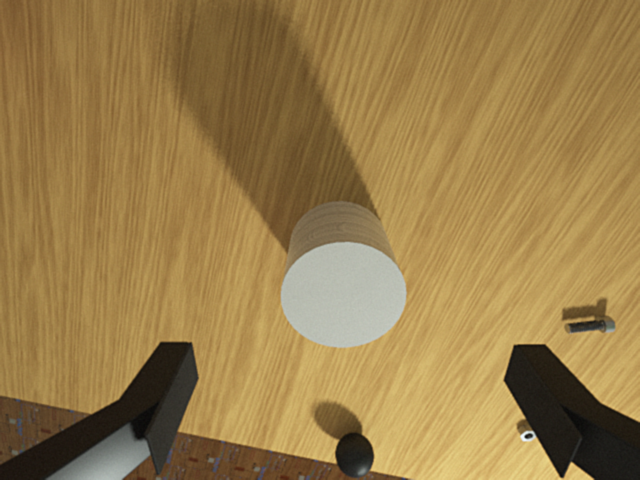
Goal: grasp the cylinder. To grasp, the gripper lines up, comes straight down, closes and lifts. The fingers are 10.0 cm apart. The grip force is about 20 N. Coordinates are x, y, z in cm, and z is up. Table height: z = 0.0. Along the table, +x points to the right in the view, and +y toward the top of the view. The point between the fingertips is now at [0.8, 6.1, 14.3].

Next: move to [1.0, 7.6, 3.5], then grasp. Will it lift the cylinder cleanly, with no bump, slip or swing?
No.

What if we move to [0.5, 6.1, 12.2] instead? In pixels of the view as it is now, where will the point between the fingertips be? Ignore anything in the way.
[341, 321]

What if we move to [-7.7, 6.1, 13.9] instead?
[94, 351]

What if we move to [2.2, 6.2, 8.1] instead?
[373, 265]

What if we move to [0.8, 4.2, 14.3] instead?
[349, 403]

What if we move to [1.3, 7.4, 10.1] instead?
[358, 262]

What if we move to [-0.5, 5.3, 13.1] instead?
[313, 353]

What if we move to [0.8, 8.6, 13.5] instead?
[353, 280]

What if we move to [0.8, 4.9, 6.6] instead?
[340, 273]
